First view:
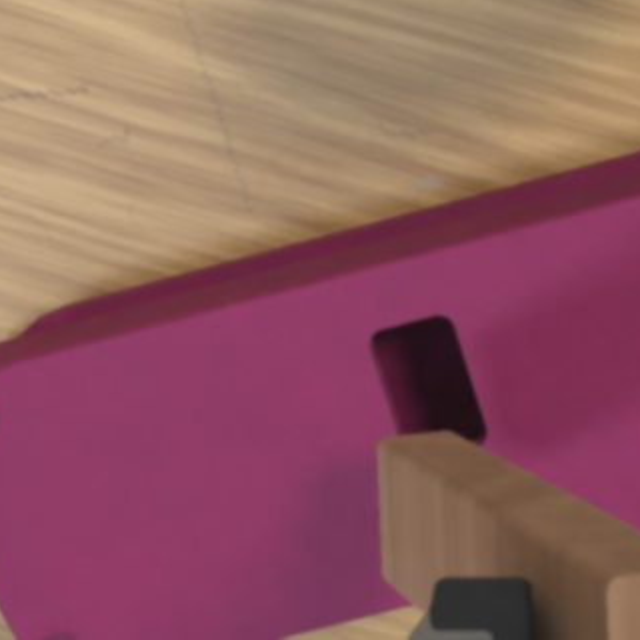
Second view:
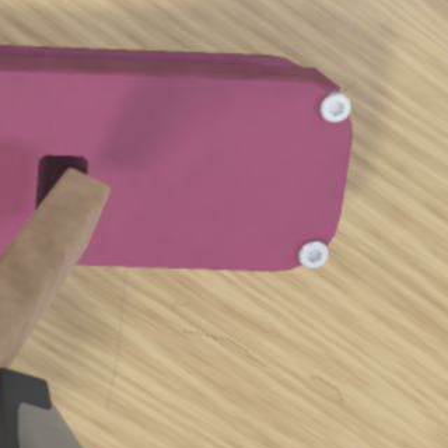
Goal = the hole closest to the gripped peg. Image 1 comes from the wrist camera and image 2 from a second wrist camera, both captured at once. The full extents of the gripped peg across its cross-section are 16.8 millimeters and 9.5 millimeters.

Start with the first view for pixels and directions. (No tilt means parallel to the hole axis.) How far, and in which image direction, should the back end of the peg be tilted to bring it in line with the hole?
17° to the left

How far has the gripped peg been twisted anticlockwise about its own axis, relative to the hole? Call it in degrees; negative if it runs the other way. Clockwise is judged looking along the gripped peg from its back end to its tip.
-16

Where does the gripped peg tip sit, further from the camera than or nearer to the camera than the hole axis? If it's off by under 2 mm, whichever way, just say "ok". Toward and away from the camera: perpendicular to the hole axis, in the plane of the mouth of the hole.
further

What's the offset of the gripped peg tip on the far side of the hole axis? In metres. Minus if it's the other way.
0.0052

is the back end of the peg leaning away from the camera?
no

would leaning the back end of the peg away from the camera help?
yes

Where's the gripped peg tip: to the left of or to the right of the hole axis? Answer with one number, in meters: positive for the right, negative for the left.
0.0027

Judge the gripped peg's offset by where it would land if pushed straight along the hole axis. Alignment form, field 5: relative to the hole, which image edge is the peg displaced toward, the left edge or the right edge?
Right edge

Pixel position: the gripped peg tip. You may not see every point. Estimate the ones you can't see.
(419, 506)

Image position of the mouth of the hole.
(428, 389)

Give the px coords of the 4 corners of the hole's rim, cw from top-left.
(364, 333), (449, 311), (491, 443), (407, 465)

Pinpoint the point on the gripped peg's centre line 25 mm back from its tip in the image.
(482, 549)

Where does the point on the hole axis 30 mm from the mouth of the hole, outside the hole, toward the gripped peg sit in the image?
(399, 488)

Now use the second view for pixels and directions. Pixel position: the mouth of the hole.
(61, 194)

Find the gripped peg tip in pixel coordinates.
(76, 209)

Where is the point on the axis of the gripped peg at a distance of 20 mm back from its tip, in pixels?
(42, 257)

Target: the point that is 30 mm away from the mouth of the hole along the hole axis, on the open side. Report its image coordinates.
(77, 252)

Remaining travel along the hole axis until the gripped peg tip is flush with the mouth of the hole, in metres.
0.0223 m

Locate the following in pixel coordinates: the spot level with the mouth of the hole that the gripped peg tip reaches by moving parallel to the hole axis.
(64, 170)

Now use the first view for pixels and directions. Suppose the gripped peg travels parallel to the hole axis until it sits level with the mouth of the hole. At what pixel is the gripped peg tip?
(439, 430)
